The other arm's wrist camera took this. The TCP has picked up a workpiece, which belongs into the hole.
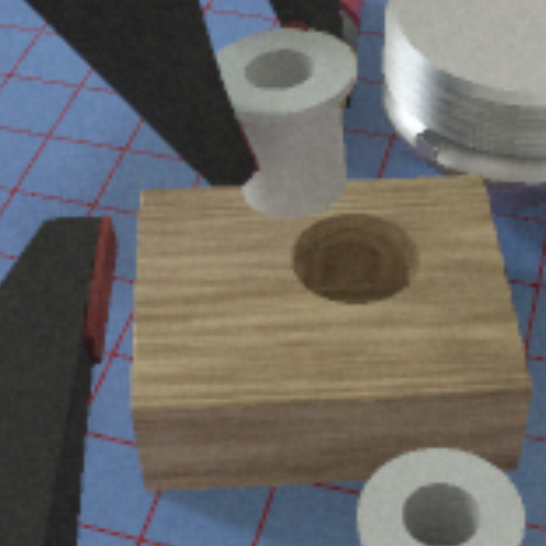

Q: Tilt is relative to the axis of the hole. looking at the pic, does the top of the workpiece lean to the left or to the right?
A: left
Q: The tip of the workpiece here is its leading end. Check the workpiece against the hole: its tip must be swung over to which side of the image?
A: Left
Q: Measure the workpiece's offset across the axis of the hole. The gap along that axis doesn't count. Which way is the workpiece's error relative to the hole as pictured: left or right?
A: Left
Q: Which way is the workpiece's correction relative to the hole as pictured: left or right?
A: Right
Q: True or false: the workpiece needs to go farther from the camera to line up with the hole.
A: False
